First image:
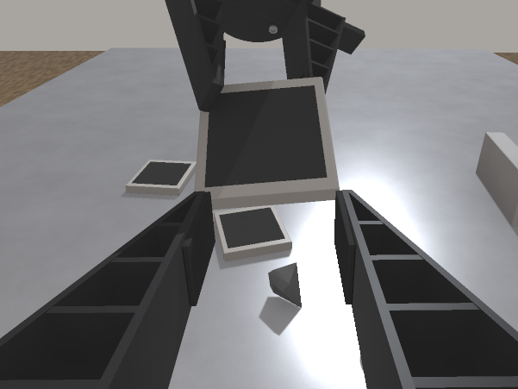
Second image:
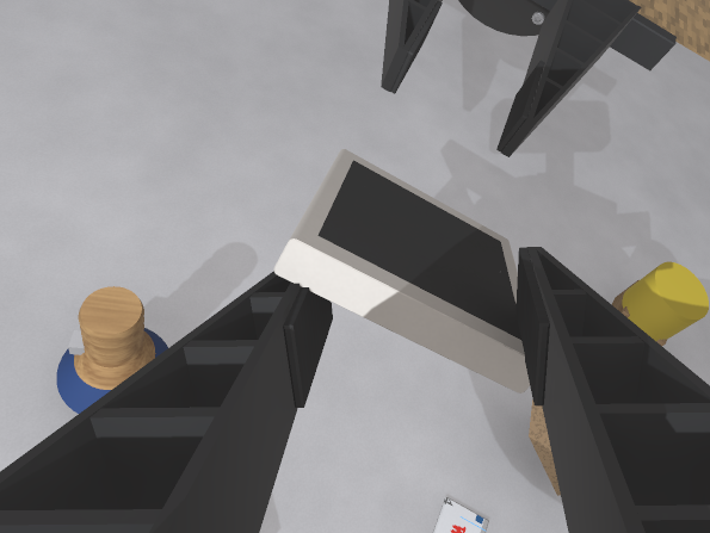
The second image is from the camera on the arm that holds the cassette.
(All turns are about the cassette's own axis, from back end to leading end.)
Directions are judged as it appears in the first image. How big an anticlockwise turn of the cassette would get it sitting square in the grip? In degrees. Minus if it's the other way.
-31
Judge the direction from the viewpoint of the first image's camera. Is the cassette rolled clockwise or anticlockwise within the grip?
anticlockwise
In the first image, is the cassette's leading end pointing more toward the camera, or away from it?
toward
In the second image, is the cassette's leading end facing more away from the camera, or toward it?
away
